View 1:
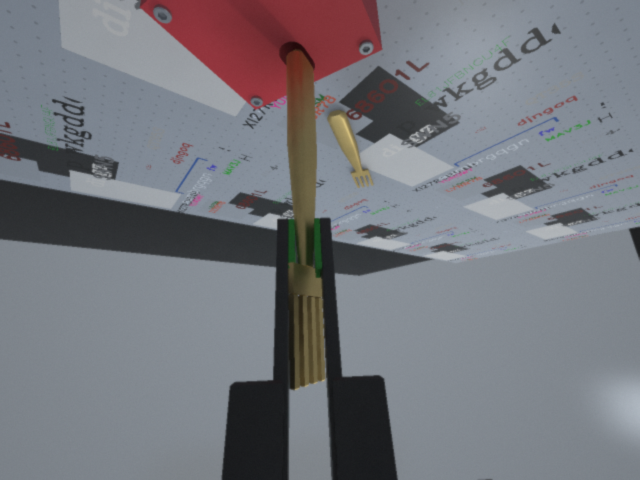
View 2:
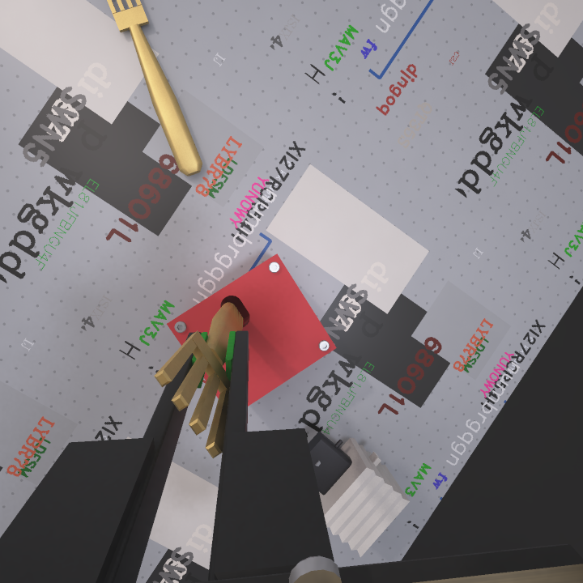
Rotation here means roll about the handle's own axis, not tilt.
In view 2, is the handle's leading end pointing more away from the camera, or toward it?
away

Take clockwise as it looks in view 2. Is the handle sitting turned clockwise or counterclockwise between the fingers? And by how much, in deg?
counterclockwise, 32°

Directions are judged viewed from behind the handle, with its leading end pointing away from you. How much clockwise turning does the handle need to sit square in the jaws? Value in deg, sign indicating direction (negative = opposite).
32

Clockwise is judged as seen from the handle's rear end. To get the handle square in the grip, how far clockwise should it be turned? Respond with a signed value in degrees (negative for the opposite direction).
32

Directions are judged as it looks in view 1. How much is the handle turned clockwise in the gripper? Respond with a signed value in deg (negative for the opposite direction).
-32
